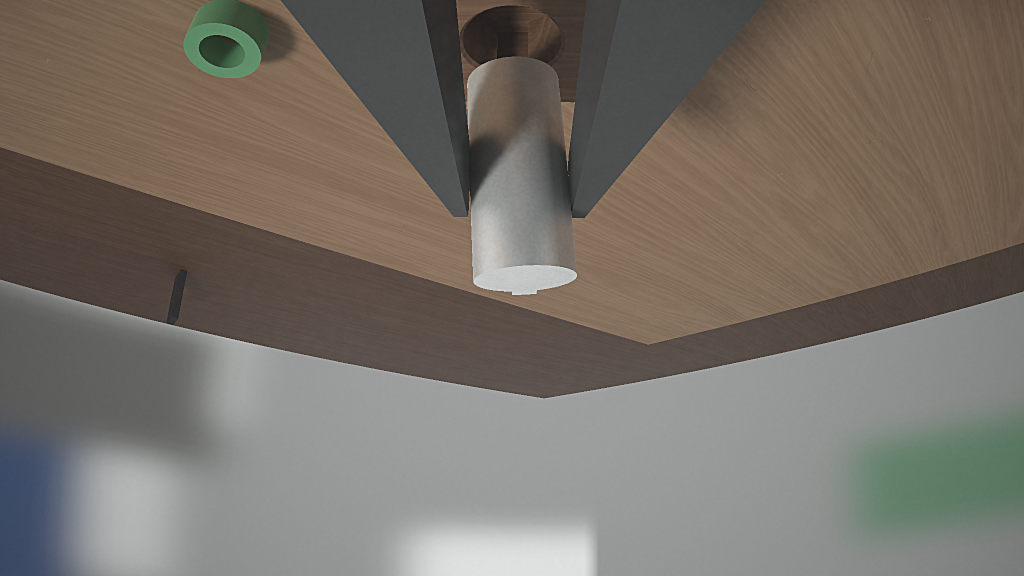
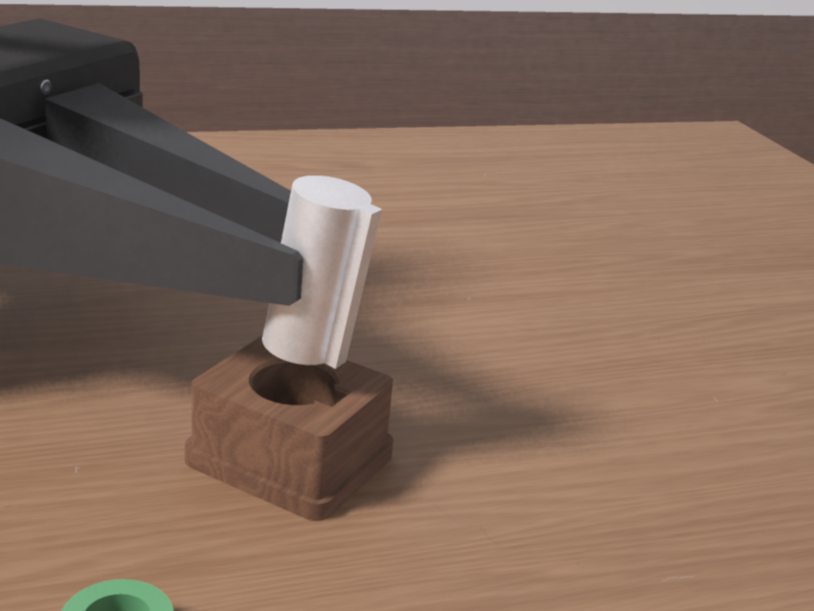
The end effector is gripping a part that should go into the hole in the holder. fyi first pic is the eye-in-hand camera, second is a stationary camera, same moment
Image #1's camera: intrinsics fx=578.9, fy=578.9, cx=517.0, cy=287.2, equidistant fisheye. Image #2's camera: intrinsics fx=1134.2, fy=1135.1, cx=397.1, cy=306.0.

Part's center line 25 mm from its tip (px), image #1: (518, 173)
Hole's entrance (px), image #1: (512, 43)
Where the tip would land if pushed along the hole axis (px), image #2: (297, 381)
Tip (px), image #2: (299, 344)
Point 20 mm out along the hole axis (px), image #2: (297, 323)
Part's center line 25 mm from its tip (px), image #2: (315, 271)
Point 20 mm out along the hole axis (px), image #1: (510, 102)
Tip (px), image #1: (512, 83)
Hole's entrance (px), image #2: (294, 380)
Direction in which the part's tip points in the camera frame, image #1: [-0.06, -0.97, 0.23]
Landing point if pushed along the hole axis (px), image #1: (513, 46)
